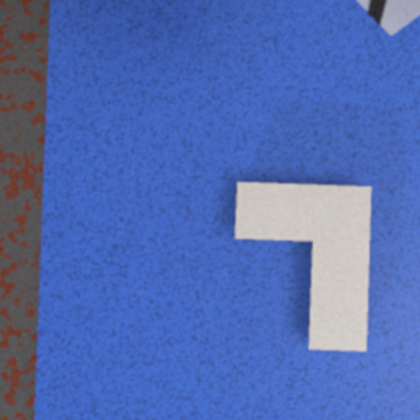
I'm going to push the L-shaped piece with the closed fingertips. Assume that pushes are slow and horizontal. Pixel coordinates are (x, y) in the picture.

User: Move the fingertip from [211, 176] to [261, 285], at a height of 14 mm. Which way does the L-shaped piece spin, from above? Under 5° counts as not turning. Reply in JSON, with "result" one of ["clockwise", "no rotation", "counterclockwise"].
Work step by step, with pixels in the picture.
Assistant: In the picture, it goes mostly down.
The center of mass is at [319, 248].
The push's line passes left of the center of mass.
Pushing down, left of the center of mass, turns it counterclockwise.
Answer: {"result": "counterclockwise"}
